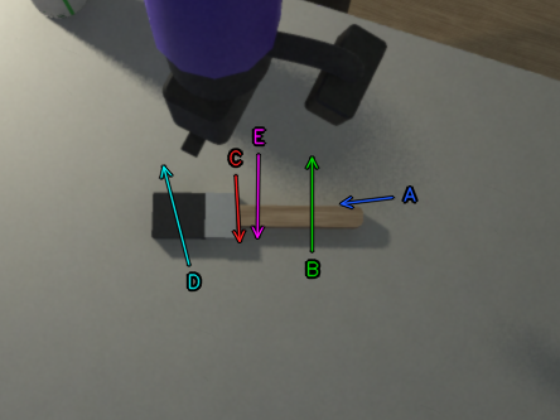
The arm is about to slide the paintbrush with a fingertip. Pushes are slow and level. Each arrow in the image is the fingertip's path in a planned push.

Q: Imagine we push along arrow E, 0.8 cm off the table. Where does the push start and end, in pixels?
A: From (258, 154) to (257, 237)

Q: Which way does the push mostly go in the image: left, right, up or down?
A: down

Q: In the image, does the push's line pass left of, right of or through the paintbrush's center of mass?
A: Right of it

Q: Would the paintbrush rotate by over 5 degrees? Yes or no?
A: Yes
